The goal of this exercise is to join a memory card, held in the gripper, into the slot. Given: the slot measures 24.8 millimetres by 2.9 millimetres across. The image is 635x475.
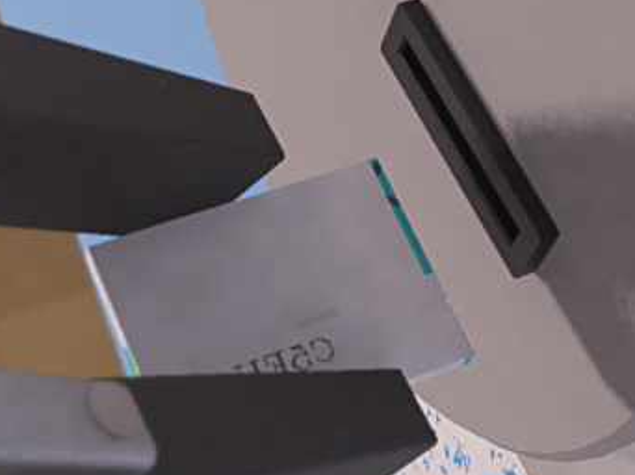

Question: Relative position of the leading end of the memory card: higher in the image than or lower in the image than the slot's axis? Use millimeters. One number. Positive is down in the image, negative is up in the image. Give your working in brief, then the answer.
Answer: Leading end at (423, 257), slot at (456, 139)
Gap along the axis ≈ 7.2 mm
Pushed straight in, it lands at (481, 236)
Its miss has a component of 99.9 px down in the image
Scale that way ≈ 9.56 px/mm
Offset = 99.9 / 9.56 = 10.4 mm
Answer: 10.4

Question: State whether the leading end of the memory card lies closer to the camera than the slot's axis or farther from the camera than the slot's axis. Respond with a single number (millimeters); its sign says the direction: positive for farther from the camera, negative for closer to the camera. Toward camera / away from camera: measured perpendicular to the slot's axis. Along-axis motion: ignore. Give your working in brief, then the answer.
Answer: Leading end at (423, 257), slot at (456, 139)
Gap along the axis ≈ 7.2 mm
Pushed straight in, it lands at (481, 236)
Its miss has a component of 8.2 px farther from the camera
Scale that way ≈ 4.45 px/mm
Offset = 8.2 / 4.45 = 1.8 mm
Answer: 1.8

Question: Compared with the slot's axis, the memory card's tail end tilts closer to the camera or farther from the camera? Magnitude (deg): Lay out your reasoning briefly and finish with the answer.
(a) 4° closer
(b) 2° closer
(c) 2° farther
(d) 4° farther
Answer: If it were straight, the memory card would be seen about 65° from end-on
It's seen about 69° from end-on
Its tail end leans 69 - 65 = 4° farther from the camera, so its leading end points closer to the camera
Answer: d

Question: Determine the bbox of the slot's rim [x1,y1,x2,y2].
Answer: [398, 39, 518, 244]

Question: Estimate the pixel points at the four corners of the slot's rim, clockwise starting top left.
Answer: (404, 39), (518, 230), (509, 244), (398, 54)

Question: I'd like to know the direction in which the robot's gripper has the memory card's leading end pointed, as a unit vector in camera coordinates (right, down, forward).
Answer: [0.89, -0.29, 0.36]

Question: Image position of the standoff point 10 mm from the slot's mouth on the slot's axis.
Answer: (373, 167)
